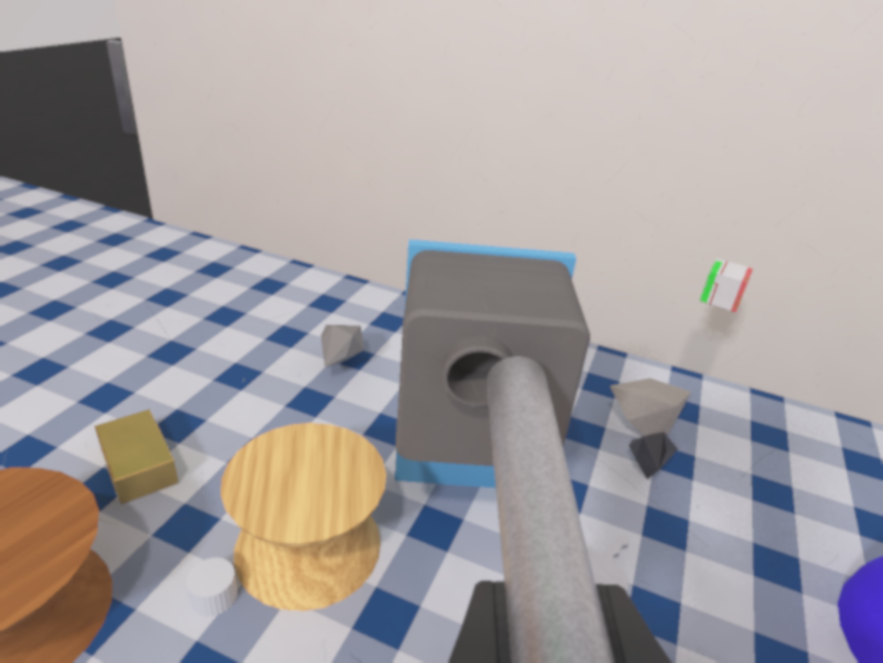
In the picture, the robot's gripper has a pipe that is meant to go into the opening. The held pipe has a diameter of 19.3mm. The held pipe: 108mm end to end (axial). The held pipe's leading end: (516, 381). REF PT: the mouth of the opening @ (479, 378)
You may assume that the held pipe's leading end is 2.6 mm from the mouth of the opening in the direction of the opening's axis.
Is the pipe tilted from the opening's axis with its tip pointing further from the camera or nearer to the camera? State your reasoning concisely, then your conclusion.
If it were straight, the pipe would be seen about 38° from end-on
It's seen about 34° from end-on
Its back end leans 38 - 34 = 4° nearer to the camera, so its tip points further from the camera
So: further
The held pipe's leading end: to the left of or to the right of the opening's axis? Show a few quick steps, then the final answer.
Tip at (516, 381), opening at (479, 378)
Gap along the axis ≈ 2.6 mm
Pushed straight in, it lands at (515, 376)
Its miss has a component of 36.2 px to the right
Scale that way ≈ 3.03 px/mm
Offset = 36.2 / 3.03 = 11.9 mm
So: right
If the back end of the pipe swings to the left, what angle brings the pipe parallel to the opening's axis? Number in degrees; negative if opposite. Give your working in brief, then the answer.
Tip at (516, 381)
50 mm back along its center line: (533, 489)
If it were straight, that would be at (532, 498)
The difference has a component of 1.7 px to the right
At about 3.91 px/mm, that's 1.7 / 3.91 = 0.4 mm
Its back end leans asin(0.4 / 50) = 0° that way
So: 0
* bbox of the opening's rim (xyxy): [447, 351, 511, 403]
